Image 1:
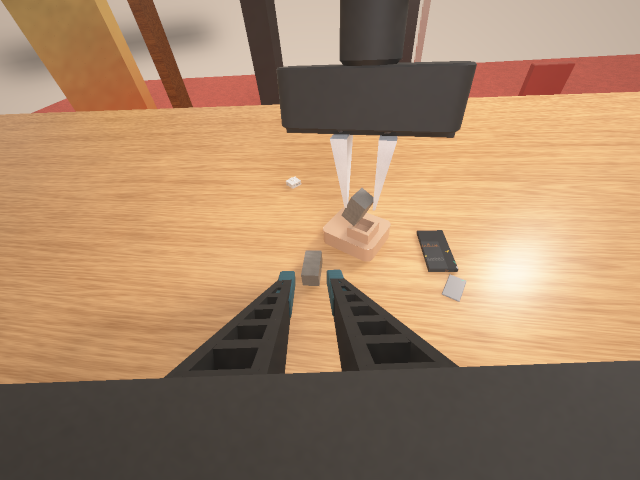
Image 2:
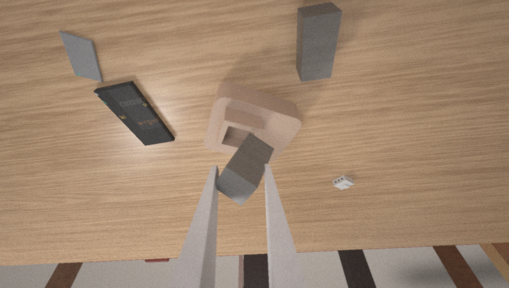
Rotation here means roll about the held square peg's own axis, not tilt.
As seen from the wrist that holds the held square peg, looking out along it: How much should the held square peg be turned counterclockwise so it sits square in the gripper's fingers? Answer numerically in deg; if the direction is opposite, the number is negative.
30

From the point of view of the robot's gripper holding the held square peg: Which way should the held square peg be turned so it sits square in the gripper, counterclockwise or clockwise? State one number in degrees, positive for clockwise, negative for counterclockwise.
-30

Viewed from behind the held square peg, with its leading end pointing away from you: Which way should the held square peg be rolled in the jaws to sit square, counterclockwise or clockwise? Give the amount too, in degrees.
30 degrees counterclockwise

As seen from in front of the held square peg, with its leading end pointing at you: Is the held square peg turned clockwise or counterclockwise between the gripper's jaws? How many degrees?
30 degrees counterclockwise
